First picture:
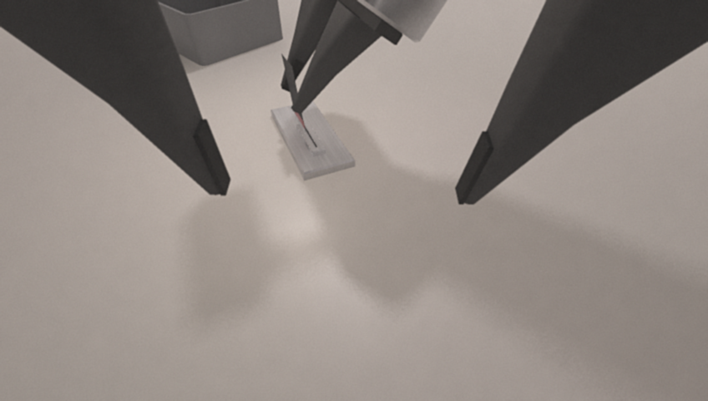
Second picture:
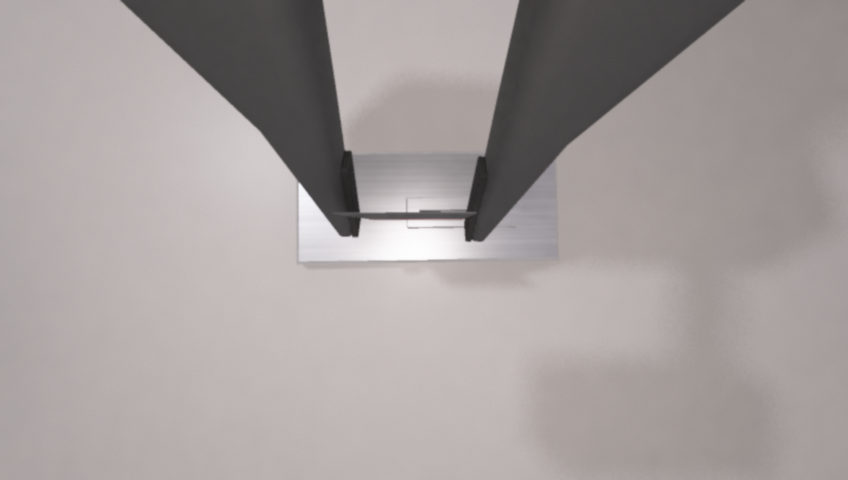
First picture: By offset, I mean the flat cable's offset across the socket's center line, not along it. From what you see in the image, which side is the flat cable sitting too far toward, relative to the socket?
The left
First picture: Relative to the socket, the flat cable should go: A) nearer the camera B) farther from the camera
A
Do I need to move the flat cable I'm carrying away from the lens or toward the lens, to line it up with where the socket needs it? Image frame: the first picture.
I need to move it toward the lens.
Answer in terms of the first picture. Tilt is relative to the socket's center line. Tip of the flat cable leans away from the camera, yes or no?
No
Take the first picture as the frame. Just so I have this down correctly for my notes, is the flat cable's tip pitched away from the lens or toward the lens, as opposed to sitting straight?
Toward
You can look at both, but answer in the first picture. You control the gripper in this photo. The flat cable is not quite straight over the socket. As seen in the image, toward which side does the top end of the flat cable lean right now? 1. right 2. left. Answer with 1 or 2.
2
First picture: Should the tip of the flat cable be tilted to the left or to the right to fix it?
The tip should be tilted to the left.
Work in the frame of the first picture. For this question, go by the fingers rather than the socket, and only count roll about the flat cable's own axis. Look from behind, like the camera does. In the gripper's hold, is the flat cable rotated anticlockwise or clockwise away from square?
It's rotated anticlockwise by 2.2 degrees.
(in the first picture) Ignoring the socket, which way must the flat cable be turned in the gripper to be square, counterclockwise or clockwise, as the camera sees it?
It must be turned clockwise in the gripper.
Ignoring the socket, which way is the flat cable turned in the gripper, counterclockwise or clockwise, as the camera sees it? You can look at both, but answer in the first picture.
It's turned counterclockwise in the gripper.
